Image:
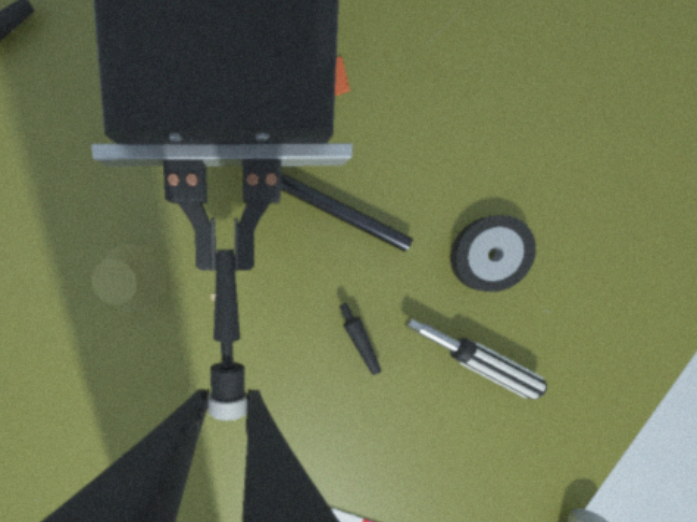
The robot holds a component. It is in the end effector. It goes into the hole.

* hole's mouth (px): (227, 367)
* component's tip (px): (227, 365)
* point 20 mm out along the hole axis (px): (226, 328)
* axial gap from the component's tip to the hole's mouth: 0.7 mm
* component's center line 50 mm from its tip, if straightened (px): (225, 266)
